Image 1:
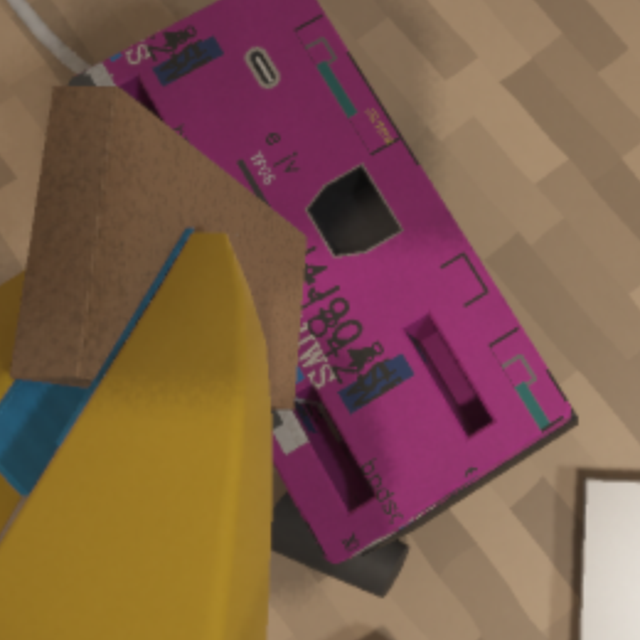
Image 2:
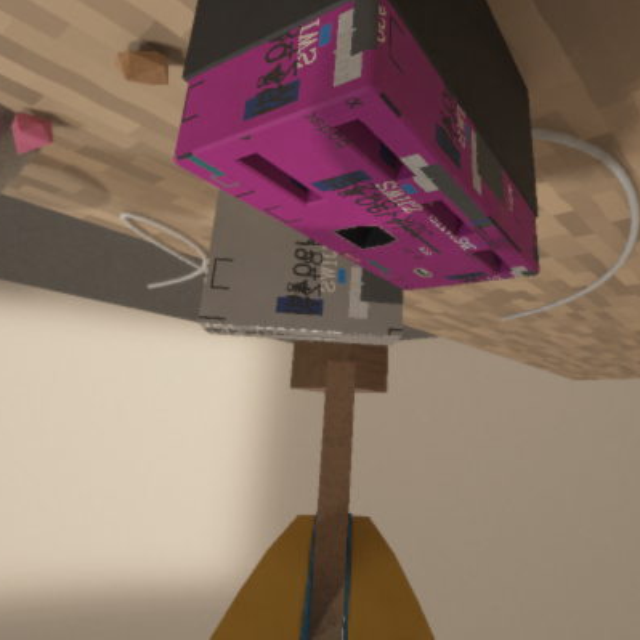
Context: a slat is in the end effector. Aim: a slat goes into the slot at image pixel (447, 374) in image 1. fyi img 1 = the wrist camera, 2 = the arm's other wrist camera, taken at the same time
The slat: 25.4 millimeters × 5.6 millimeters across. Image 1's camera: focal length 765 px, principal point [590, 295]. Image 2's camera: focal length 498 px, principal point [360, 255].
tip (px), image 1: [281, 321]
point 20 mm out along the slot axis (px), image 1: [428, 363]
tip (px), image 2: [342, 369]
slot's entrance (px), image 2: [283, 182]
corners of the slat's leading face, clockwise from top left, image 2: [327, 360], [355, 362], [355, 376], [332, 375]
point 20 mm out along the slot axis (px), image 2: [275, 259]
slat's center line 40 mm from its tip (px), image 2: [330, 578]
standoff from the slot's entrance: 4.4 cm
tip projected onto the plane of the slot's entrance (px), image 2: [352, 191]
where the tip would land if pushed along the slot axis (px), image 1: [363, 357]

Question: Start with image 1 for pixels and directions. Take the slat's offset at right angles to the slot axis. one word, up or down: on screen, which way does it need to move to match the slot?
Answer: down

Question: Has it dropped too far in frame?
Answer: No

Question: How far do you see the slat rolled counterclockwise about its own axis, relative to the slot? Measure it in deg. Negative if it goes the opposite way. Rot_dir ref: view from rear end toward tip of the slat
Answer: -33

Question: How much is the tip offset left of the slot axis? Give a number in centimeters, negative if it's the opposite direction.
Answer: 1.7

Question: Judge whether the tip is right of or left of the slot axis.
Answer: left

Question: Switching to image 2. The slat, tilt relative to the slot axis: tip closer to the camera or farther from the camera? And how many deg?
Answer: 0 deg

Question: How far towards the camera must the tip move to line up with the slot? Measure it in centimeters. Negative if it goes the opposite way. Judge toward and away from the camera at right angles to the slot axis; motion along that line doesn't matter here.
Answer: 0.2

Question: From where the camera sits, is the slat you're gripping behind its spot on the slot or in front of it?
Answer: Behind
